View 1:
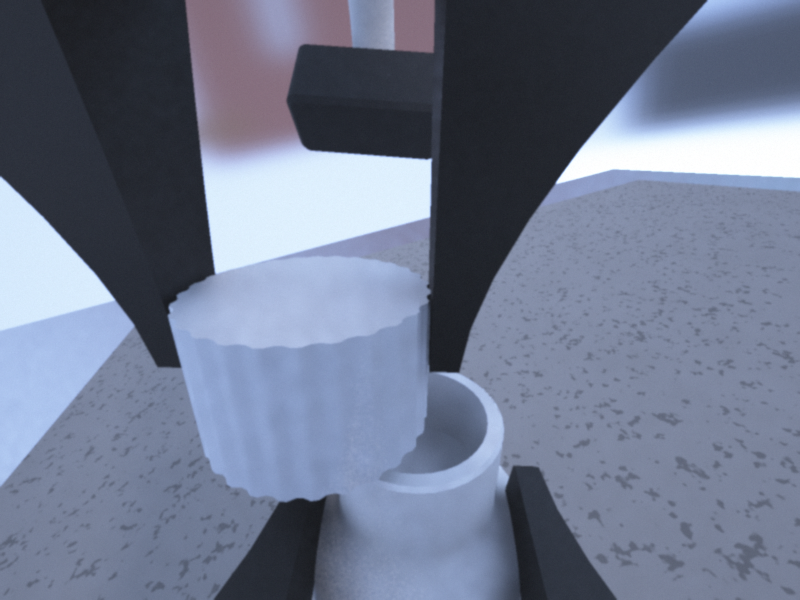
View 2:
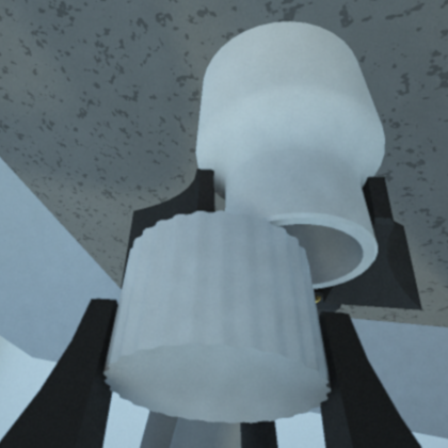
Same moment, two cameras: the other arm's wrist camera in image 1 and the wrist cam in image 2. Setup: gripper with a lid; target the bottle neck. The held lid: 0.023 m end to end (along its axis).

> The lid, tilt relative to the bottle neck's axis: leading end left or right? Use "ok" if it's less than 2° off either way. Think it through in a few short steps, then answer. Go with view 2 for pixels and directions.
Leading end at [217, 266]
20 mm back along its center line: [215, 370]
If it were straight, that would be at [212, 372]
The difference has a component of 3.0 px right
At about 5.66 px/mm, that's 3.0 / 5.66 = 0.5 mm
Its rear end leans asin(0.5 / 20) = 1° that way, so its leading end points left
Final answer: ok

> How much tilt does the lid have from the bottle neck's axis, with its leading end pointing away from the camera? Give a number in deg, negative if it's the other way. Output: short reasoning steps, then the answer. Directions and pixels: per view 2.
If it were straight, the lid would be seen about 63° from end-on
It's seen about 59° from end-on
Its rear end leans 63 - 59 = 4° toward the camera, so its leading end points away from the camera
Final answer: 4

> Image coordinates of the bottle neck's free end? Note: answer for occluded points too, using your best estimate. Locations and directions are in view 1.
[416, 413]

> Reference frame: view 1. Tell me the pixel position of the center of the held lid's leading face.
[321, 409]

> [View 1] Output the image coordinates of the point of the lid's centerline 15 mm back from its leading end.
[313, 334]

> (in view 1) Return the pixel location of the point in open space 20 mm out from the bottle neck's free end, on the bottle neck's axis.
[416, 318]

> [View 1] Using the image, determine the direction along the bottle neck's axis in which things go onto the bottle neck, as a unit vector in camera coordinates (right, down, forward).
[0.02, 0.89, 0.45]

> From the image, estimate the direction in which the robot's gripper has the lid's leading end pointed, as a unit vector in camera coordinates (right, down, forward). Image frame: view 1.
[-0.01, 0.92, 0.39]

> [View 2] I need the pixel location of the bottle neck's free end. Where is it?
[298, 257]

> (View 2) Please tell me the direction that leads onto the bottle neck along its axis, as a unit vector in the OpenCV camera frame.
[0.08, -0.70, 0.71]

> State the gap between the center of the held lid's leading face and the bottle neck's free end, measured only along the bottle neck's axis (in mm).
2.3 mm

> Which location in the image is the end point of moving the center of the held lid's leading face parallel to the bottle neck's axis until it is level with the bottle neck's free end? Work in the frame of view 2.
[217, 256]

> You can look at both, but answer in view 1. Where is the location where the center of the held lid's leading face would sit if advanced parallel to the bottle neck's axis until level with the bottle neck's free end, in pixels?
[322, 419]
